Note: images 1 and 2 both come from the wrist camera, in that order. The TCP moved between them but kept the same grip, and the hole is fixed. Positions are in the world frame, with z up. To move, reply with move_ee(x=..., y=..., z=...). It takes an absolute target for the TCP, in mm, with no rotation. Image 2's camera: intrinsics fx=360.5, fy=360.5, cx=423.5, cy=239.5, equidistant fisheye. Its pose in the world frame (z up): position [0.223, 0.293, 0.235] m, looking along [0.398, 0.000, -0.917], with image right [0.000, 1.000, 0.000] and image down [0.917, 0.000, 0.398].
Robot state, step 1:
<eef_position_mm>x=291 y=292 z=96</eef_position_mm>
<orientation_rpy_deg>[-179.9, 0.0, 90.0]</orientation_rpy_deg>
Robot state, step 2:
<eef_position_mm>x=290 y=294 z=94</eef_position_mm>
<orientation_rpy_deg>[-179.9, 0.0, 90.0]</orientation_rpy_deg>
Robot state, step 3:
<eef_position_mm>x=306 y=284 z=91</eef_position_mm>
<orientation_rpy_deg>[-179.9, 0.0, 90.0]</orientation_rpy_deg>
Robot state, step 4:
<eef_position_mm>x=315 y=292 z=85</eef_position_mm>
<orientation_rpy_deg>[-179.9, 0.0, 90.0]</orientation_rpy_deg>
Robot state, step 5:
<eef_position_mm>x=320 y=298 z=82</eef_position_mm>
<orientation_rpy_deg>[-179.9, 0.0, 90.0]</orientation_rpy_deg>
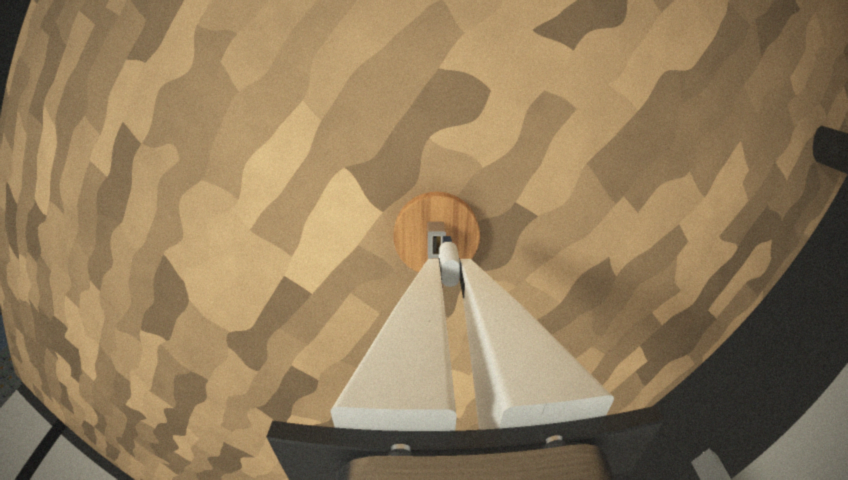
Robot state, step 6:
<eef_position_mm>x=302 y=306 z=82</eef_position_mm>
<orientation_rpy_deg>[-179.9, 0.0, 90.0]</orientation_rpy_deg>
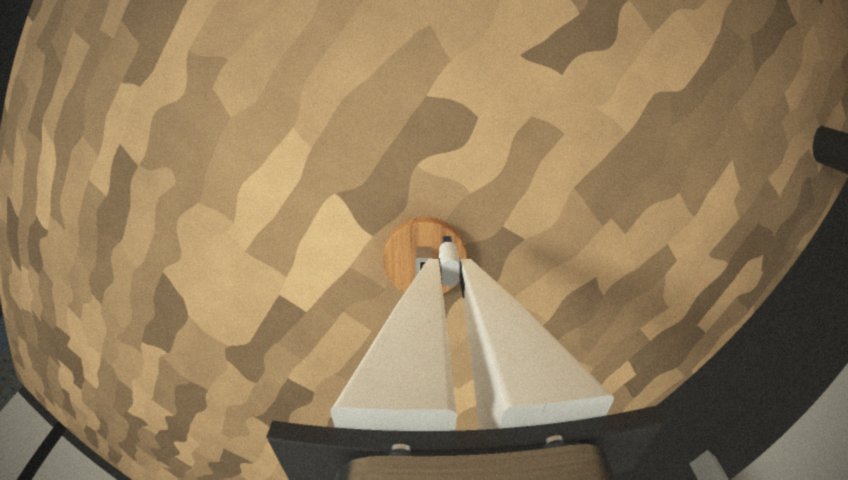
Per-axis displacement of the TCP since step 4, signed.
x=-13 y=14 z=-3
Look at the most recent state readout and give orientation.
[-179.9, 0.0, 90.0]
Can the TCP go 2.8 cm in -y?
move_ee(x=302, y=278, z=82)
